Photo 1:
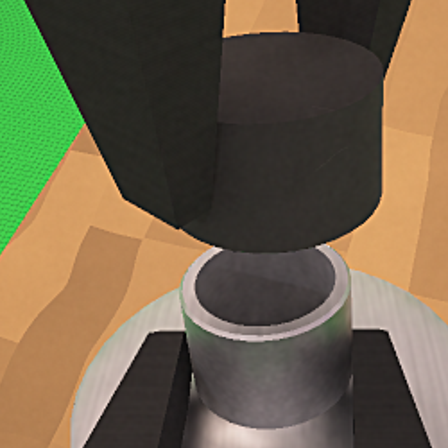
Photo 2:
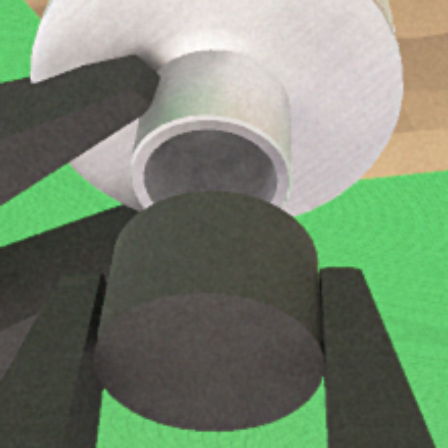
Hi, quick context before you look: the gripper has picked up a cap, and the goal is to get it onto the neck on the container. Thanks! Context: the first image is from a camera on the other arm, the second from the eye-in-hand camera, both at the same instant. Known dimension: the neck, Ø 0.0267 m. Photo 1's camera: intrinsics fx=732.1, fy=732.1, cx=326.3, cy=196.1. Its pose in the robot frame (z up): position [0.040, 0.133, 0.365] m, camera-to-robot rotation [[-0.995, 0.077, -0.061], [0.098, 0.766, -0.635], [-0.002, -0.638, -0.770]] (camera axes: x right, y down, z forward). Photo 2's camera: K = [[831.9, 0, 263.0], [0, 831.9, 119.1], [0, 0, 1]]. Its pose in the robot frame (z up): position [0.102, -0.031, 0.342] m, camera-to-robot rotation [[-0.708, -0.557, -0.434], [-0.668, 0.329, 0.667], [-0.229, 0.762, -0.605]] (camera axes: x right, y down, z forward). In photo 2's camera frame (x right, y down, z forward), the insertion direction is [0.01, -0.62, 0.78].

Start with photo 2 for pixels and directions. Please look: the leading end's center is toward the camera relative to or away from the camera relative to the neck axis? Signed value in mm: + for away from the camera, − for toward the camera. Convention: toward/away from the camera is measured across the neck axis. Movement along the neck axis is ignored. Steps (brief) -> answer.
Photo 2: leading end at [216, 263], neck at [210, 181]
Photo 1: leading end at [275, 191], neck at [265, 278]
Let g be the gap along the axis, d the offset away from photo 2's camera, and s the offset to the right in photo 2
s ≈ 1.9 mm
In photo 2 it looks 12.2 mm out along the axis: 0.68 g + 0.73 d - 0.01 s = 12.2
In photo 1 it looks 12.2 mm out along the axis: 0.79 g - 0.49 d + 0.38 s = 12.2
Solving: g = 15.8 mm, d = 2.0 mm
So: 2.0
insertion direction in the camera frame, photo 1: [0.03, 0.85, 0.53]
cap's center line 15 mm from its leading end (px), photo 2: [210, 347]
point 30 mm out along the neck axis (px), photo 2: [198, 332]
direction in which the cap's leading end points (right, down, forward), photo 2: [0.01, -0.62, 0.78]
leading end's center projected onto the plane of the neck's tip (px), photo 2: [221, 191]
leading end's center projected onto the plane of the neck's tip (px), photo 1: [282, 278]
